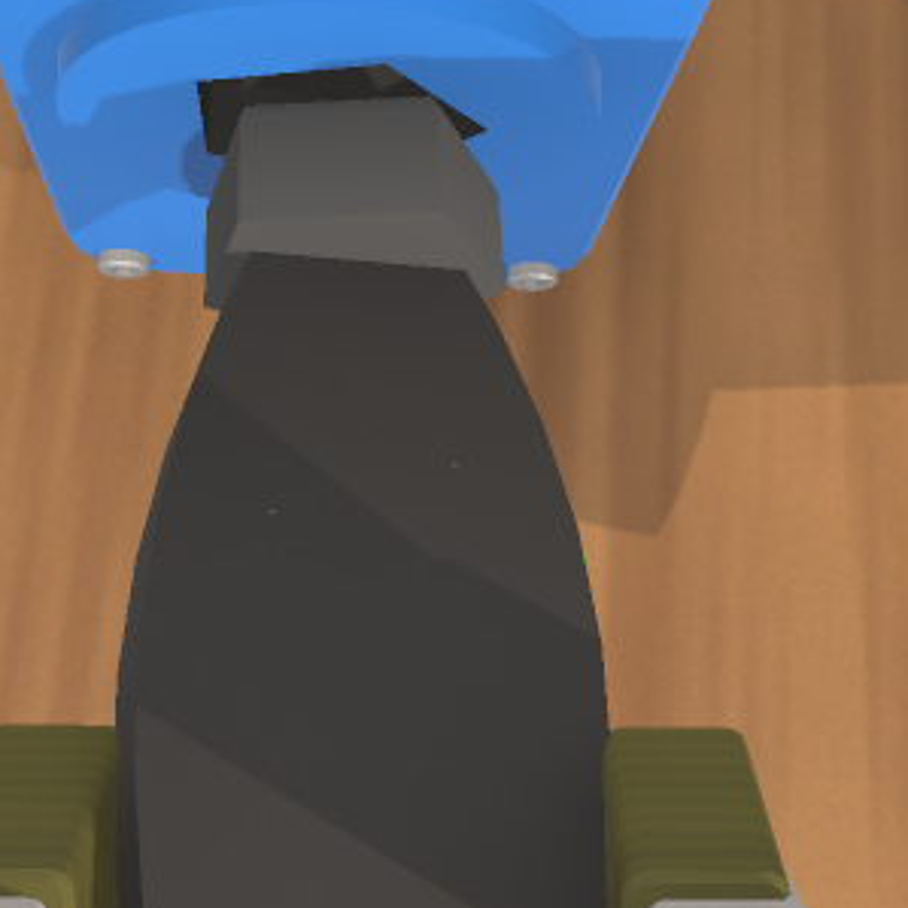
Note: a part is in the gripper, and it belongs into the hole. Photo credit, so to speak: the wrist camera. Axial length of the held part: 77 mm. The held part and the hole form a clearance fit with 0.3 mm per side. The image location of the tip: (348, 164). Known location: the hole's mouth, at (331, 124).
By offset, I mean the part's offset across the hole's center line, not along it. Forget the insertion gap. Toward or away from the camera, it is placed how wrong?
Too much toward the camera
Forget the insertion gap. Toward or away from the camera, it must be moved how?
Away from the camera
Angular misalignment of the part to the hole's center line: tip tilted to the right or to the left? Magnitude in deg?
left, 3°
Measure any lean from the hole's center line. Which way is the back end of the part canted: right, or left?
It's canted right.
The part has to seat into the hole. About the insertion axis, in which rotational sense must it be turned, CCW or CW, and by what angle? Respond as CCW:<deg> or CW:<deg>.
CCW:12
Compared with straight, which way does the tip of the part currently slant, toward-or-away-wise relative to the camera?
Away from the camera
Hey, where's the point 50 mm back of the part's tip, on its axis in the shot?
(363, 848)
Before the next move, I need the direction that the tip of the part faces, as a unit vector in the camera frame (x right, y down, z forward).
[-0.06, -0.87, 0.50]
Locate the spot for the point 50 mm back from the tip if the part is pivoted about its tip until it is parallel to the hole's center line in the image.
(325, 857)
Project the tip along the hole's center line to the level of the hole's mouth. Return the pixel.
(350, 119)
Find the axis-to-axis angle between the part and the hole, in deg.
9°
